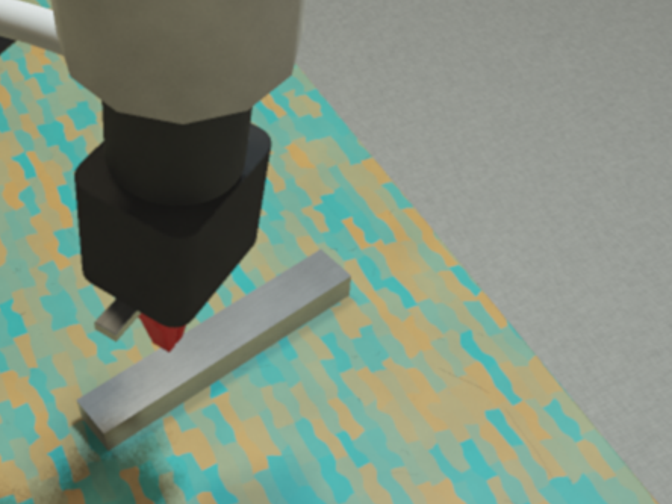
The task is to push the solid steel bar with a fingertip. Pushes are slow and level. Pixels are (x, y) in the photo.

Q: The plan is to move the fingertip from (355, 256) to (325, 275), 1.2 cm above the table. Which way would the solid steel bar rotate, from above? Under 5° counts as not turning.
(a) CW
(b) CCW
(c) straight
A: c
